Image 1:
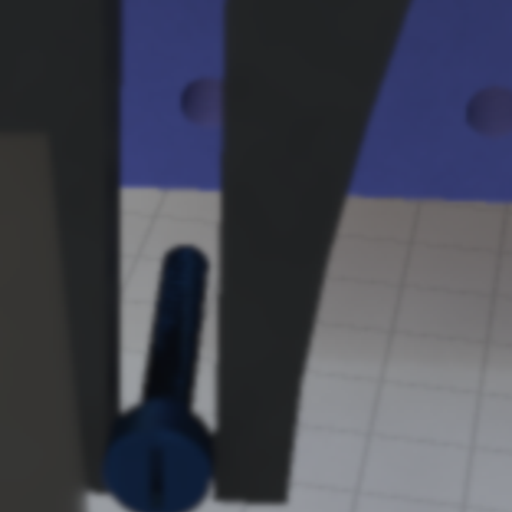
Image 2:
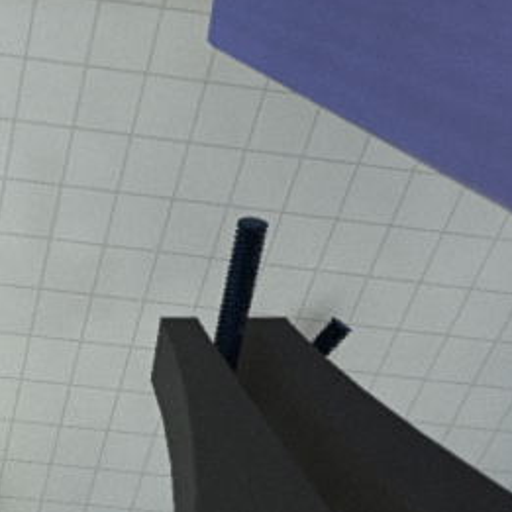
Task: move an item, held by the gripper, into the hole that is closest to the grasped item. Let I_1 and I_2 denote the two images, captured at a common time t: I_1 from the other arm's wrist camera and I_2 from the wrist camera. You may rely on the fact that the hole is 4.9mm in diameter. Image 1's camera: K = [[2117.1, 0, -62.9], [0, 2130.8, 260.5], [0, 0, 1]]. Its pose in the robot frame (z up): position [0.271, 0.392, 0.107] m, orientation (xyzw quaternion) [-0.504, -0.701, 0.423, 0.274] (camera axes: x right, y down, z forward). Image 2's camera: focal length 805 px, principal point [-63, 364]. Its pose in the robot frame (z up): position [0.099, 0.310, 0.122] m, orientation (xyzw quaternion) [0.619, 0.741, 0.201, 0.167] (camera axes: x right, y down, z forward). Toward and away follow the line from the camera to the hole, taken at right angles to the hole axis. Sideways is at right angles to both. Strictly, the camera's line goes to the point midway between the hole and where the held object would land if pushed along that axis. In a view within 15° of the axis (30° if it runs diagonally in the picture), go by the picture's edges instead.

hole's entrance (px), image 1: [207, 102]
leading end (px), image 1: [185, 264]
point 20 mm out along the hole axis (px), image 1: [193, 211]
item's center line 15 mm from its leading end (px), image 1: [171, 365]
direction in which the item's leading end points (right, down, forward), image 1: [0.17, -0.50, 0.85]
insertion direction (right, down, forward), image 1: [0.17, -0.49, 0.85]
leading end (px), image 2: [253, 221]
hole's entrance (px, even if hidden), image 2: [307, 59]
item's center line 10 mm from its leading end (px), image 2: [238, 291]
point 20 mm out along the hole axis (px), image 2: [270, 229]
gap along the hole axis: 20.7 mm
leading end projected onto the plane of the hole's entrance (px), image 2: [288, 52]
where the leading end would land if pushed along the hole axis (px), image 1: [201, 148]

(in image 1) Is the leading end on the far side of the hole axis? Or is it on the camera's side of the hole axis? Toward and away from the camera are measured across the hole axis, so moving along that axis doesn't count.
far side

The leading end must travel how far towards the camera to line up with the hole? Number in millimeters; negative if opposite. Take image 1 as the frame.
4.4

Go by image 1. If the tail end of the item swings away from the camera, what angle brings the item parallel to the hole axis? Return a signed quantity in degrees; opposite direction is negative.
0
